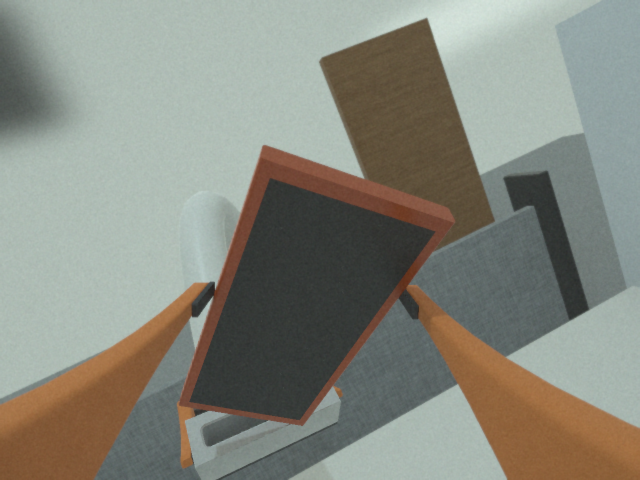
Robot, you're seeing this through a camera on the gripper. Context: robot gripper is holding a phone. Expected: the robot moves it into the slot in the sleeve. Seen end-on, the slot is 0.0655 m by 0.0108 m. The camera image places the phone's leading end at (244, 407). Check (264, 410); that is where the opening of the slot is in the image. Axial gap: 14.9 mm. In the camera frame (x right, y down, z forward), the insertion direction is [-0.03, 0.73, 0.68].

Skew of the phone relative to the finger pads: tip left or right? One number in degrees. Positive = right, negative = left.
-19.8
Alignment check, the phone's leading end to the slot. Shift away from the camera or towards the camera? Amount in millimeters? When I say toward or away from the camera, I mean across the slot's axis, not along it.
2.7 mm away
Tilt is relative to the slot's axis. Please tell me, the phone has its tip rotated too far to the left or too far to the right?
Too far to the left.
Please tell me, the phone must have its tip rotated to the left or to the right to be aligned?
To the right.
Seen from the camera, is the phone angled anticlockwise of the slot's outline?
No
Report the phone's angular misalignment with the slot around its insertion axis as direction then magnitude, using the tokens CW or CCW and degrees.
CW 24.6
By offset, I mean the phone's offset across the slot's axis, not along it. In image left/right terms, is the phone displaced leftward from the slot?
Yes
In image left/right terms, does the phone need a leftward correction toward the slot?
No
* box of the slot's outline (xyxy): [200, 378, 324, 447]
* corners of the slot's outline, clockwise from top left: (200, 427), (315, 378), (324, 394), (206, 447)
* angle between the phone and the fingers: 64.4°
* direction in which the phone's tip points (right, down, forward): [-0.37, 0.73, 0.57]
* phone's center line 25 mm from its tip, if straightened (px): (239, 383)
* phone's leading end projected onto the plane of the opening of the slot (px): (247, 420)
